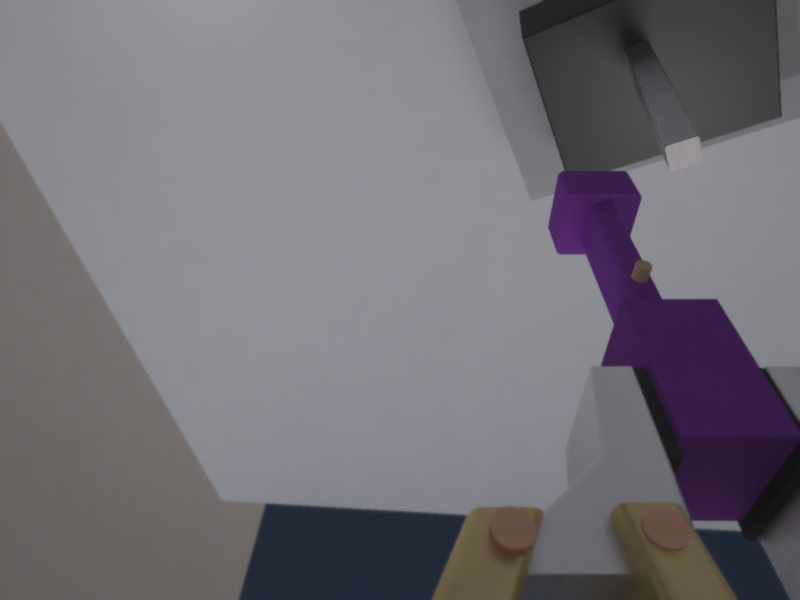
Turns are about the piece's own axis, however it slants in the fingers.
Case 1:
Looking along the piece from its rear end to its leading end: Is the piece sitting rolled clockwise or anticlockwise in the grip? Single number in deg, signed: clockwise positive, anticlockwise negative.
0
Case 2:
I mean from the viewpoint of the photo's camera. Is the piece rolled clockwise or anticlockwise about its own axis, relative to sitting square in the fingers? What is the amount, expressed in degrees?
0°
